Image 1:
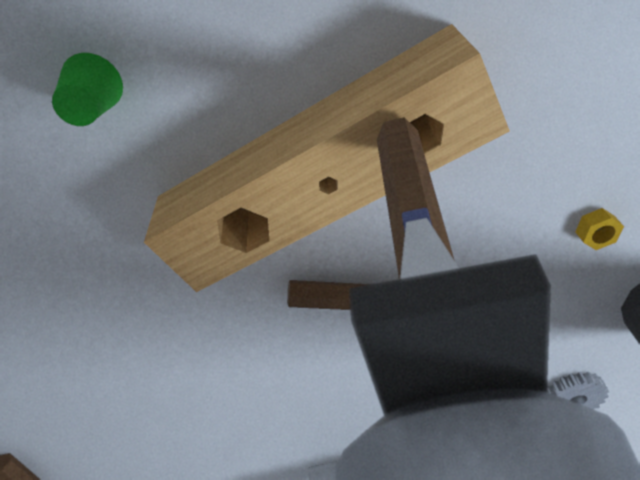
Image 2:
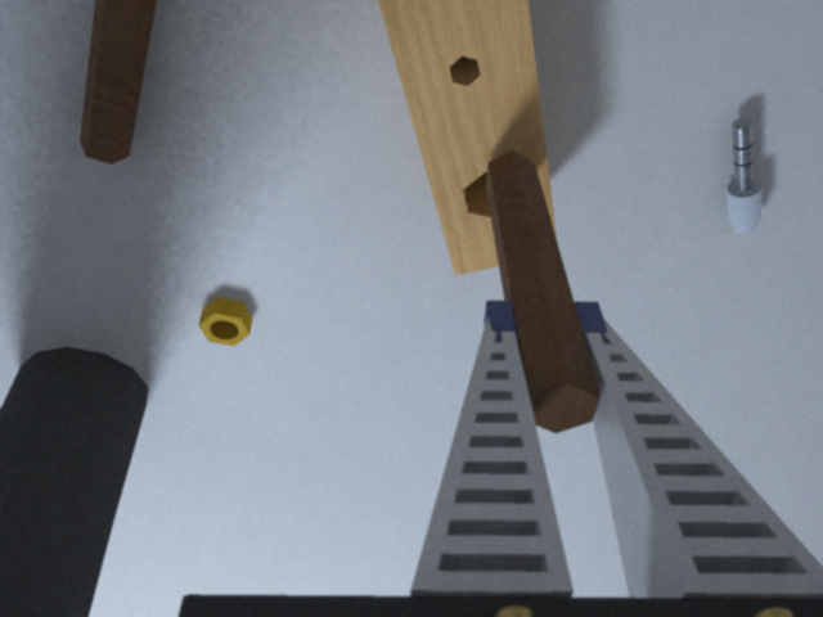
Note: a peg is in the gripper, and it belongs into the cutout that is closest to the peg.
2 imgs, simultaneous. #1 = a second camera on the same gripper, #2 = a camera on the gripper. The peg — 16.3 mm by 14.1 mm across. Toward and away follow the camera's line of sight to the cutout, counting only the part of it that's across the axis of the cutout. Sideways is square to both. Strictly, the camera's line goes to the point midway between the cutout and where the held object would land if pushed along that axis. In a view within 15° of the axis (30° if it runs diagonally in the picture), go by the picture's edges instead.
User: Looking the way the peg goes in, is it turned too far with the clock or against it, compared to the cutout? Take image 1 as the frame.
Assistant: With it
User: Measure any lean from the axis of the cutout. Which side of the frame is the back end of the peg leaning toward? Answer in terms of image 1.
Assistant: Left
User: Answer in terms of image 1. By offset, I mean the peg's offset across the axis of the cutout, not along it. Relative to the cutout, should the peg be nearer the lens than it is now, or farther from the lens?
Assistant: Farther
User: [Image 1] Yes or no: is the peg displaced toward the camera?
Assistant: Yes
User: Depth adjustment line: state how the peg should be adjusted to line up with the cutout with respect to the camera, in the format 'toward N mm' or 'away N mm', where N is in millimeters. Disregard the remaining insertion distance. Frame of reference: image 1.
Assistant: away 6.7 mm
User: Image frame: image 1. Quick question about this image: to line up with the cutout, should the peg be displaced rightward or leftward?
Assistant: It should be displaced rightward.
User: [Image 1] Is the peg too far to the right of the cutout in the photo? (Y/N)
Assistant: N
